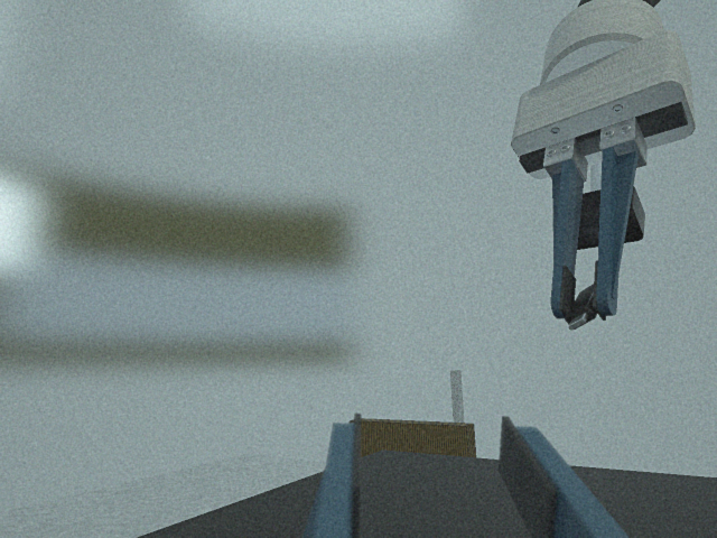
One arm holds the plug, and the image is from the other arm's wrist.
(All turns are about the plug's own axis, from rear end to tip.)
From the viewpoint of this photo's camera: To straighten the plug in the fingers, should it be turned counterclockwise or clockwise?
Clockwise
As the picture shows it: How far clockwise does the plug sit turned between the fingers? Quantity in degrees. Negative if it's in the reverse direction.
-26
